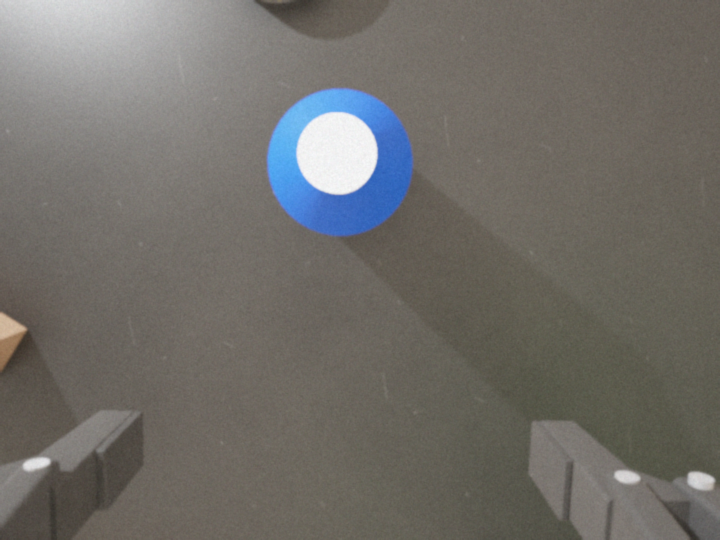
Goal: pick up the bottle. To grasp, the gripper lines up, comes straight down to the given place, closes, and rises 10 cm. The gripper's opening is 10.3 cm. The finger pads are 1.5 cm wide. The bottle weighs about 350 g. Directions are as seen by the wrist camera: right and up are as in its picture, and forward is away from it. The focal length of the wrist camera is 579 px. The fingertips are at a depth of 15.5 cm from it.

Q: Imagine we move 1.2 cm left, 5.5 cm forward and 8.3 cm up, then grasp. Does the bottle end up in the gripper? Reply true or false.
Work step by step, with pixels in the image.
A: Open fingertips: (168, 164) and (453, 173)
Their height above the table: 18.4 cm
Way in: clear.
The fingers overlap it by 0.5 cm from their tips.
Width at the pads: 2.7 cm
Once gripped, the pads press on it head-on.
Weight: about 350 g
Center of mass: (342, 169), 0.5 cm horizontally from the middle of where it's gripped
The pads can hold that.
Answer: true

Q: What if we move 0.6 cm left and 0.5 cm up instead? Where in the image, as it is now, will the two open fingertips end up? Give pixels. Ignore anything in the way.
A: (121, 420) and (508, 429)

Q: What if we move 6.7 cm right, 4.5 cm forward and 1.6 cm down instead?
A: (388, 447) and (686, 454)

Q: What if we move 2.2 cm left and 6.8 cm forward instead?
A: (153, 386) and (422, 393)

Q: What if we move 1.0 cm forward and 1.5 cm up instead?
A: (156, 376) and (520, 385)

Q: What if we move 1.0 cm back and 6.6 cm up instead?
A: (129, 183) and (541, 195)

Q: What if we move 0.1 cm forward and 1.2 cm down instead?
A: (144, 482) and (529, 490)
